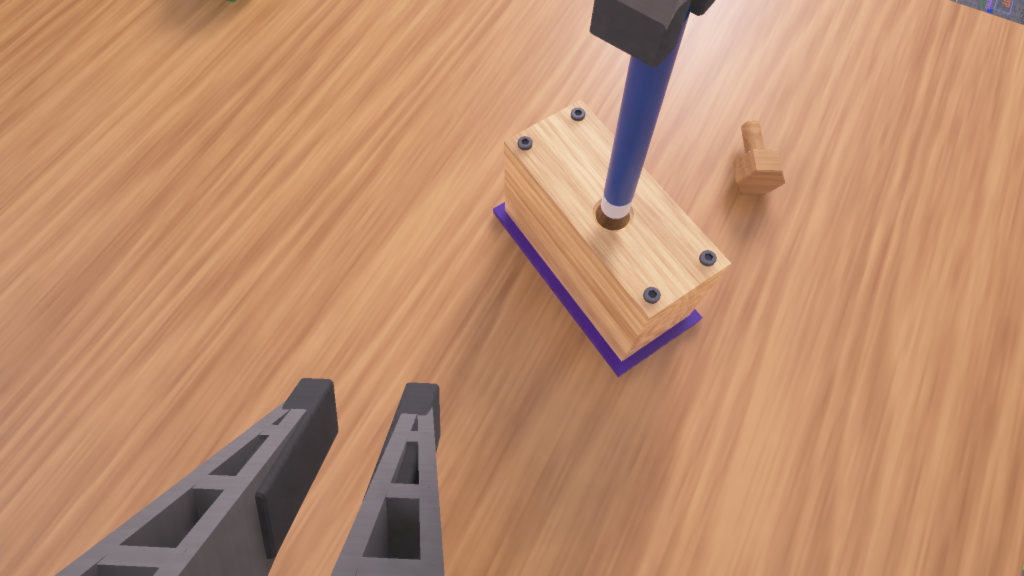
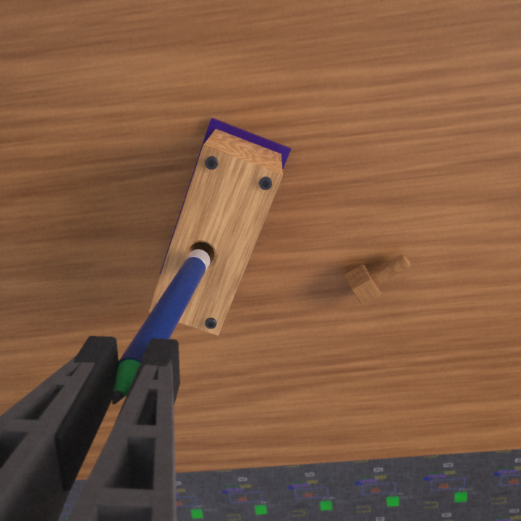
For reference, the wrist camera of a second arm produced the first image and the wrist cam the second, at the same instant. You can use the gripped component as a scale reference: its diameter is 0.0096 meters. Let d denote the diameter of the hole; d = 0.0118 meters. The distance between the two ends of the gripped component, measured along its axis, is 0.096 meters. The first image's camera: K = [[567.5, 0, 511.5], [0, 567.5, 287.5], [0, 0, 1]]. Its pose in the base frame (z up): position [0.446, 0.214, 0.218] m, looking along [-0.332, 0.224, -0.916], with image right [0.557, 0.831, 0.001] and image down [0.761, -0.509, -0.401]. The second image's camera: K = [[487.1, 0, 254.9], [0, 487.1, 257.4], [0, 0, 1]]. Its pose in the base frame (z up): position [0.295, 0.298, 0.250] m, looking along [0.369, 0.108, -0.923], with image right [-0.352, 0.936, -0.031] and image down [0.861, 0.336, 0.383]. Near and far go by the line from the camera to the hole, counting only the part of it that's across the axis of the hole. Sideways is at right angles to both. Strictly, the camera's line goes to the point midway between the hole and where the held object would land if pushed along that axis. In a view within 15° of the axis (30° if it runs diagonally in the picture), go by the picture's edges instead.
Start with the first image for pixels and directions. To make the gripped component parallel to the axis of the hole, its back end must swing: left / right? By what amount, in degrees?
right, 1.6°
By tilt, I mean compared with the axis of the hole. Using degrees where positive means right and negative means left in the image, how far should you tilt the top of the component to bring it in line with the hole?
1.6°
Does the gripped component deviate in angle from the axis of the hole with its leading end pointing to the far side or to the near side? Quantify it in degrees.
far side, 4.9°
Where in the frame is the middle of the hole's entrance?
[613, 213]
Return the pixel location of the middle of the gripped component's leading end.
[615, 207]
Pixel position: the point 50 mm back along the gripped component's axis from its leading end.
[638, 113]
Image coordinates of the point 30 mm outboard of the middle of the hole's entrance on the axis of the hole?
[630, 160]
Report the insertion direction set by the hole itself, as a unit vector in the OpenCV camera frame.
[0.00, 0.40, 0.92]
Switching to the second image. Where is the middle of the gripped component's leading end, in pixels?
[199, 258]
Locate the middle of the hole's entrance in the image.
[201, 255]
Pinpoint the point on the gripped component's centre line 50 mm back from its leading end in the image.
[166, 314]
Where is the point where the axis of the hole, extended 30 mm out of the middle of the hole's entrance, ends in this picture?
[190, 284]
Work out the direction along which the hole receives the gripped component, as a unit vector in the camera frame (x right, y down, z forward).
[0.03, -0.38, 0.92]
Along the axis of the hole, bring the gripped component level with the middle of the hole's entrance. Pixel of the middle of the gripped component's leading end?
[200, 255]
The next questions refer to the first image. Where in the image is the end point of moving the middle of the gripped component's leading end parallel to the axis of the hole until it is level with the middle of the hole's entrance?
[613, 213]
